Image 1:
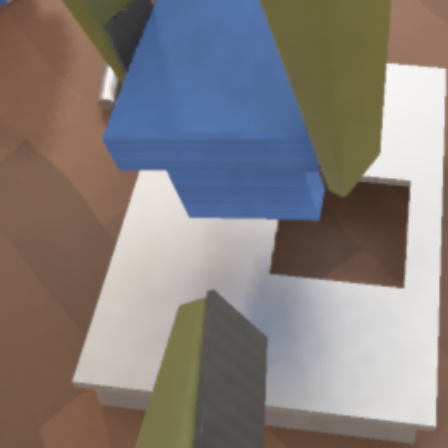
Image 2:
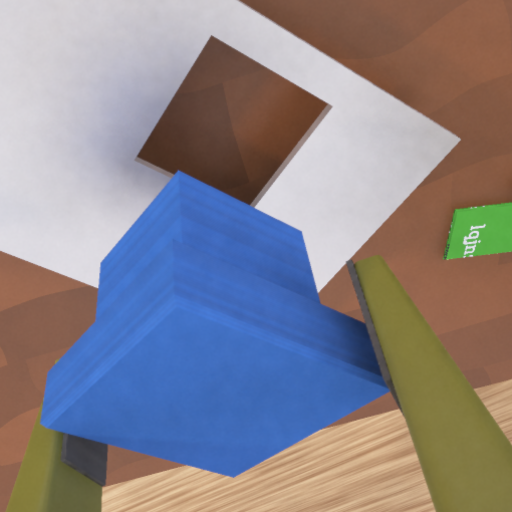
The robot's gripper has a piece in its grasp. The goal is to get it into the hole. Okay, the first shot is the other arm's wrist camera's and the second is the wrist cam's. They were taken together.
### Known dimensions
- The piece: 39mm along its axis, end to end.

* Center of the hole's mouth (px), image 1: (342, 225)
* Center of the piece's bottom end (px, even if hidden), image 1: (266, 167)
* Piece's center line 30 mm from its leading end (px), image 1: (236, 85)
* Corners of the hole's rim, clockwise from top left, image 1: (286, 168), (411, 180), (404, 288), (267, 273)
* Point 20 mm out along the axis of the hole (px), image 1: (344, 177)
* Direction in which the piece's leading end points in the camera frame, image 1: [0.19, 0.67, 0.72]
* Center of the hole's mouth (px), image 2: (231, 133)
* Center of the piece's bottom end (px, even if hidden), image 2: (197, 243)
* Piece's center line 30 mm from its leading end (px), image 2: (207, 361)
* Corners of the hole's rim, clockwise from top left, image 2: (211, 34), (333, 106), (248, 214), (134, 160)
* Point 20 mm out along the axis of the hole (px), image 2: (249, 175)
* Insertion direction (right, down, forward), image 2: [-0.06, -0.56, 0.83]
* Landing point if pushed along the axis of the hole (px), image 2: (187, 195)
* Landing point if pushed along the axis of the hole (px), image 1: (268, 216)
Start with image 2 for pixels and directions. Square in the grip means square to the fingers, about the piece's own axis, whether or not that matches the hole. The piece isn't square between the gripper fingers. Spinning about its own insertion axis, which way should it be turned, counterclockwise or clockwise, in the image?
clockwise
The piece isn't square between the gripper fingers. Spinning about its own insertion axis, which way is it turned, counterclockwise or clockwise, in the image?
counterclockwise
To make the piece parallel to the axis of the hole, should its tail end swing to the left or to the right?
Right
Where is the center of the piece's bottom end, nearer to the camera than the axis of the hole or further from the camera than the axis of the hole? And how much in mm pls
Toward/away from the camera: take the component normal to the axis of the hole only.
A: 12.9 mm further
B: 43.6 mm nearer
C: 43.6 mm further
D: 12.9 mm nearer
A
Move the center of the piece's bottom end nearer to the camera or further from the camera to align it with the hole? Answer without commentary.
Nearer
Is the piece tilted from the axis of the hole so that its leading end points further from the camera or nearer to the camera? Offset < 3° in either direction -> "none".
Nearer
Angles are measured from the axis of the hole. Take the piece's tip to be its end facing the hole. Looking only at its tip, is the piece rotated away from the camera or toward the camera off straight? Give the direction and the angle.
Toward the camera, 9°
